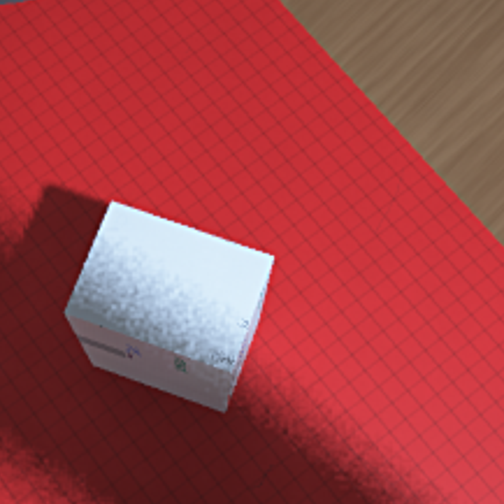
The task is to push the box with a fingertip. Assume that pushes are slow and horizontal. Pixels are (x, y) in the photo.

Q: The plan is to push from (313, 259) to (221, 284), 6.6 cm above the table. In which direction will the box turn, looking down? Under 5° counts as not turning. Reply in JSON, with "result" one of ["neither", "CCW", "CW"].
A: {"result": "neither"}
